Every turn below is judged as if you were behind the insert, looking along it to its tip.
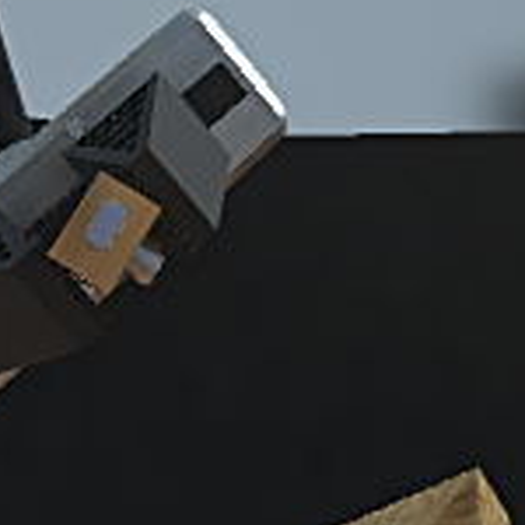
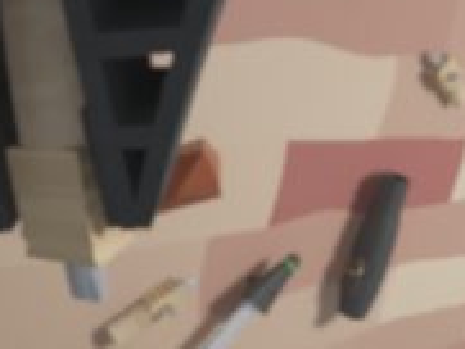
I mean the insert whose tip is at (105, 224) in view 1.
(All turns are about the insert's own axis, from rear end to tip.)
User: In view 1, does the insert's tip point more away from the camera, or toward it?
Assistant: toward

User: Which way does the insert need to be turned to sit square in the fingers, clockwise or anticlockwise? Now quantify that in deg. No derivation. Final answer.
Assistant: 17° anticlockwise
